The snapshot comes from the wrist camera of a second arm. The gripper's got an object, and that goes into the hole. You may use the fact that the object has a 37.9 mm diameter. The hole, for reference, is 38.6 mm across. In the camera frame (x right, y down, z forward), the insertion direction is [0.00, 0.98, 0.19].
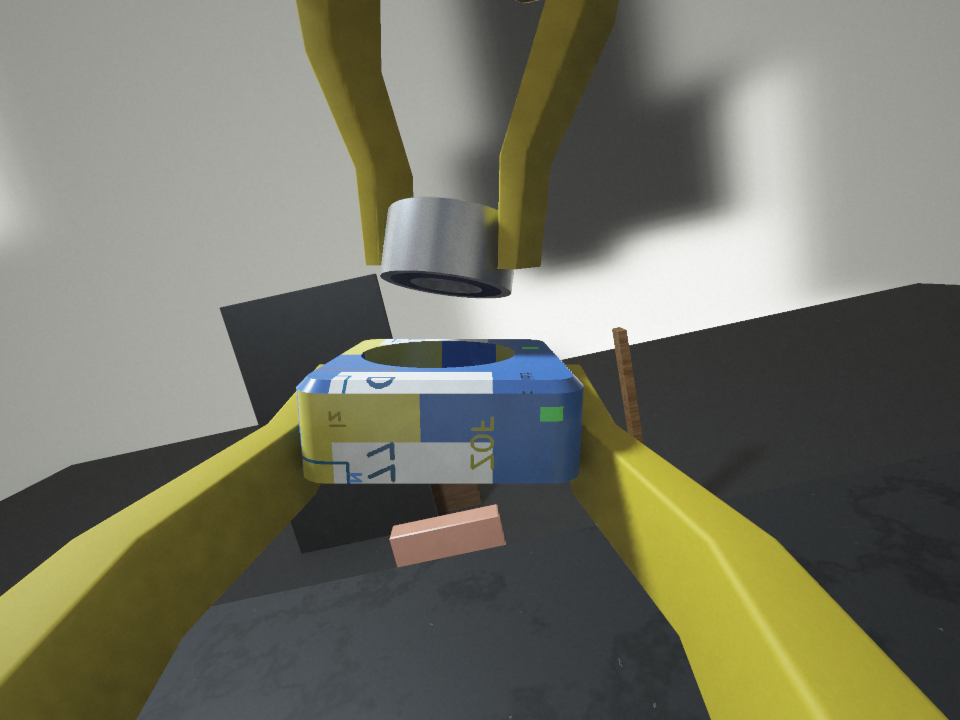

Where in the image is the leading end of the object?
(446, 286)
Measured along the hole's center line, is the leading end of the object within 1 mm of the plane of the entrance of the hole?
No
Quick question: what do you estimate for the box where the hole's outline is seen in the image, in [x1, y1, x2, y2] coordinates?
[361, 340, 515, 367]
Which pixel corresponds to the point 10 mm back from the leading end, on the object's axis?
(450, 251)
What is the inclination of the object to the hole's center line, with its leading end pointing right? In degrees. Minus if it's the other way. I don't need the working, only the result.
-8
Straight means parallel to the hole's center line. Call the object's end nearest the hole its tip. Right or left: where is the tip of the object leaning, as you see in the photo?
left
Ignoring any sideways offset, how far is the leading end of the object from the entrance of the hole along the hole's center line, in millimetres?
15.9 mm
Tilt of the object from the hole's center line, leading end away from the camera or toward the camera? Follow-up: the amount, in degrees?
11° toward
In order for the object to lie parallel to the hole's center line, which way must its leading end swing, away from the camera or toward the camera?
Away
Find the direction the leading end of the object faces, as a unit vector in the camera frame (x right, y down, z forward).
[-0.12, 0.99, -0.01]
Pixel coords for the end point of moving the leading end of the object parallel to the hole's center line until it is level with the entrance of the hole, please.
(447, 340)
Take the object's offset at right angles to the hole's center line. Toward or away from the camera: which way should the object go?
Toward the camera
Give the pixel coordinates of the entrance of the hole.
(439, 352)
